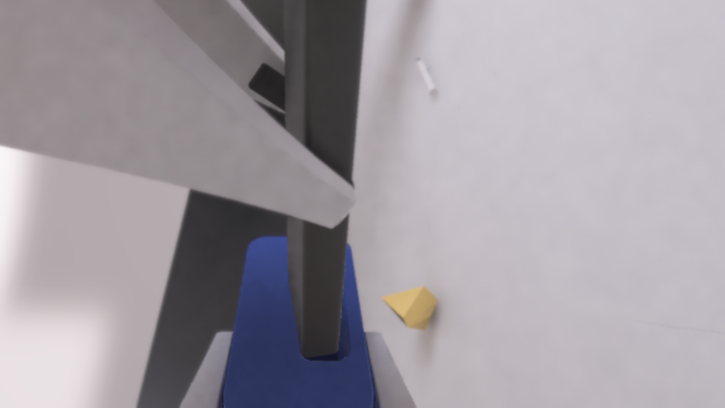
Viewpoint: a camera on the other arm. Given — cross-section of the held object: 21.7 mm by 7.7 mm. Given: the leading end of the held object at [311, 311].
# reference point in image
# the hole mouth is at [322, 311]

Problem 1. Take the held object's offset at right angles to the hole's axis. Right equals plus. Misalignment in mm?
-3 mm

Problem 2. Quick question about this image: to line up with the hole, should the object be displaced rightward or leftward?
It should be displaced rightward.

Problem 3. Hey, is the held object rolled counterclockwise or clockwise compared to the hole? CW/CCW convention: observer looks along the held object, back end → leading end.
counterclockwise

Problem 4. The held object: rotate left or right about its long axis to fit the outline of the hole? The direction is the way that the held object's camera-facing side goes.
left

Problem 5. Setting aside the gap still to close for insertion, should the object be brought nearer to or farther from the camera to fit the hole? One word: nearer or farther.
farther

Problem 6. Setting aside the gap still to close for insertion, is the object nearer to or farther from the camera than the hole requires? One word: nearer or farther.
nearer

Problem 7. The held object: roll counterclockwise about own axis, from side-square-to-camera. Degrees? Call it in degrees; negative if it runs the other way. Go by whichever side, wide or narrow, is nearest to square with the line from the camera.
+12

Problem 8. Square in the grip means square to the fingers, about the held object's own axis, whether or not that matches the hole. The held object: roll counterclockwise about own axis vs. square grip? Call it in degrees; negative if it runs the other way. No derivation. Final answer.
+9
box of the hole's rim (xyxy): [299, 273, 349, 358]
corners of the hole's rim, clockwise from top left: [300, 273], [339, 273], [349, 358], [299, 358]
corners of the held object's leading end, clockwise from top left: [287, 276], [318, 273], [340, 352], [301, 358]
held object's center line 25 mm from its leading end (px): [313, 221]
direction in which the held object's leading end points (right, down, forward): [-0.01, 0.86, 0.51]
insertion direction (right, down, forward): [-0.01, 0.86, 0.51]
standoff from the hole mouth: 7 mm
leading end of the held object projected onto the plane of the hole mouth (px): [310, 333]
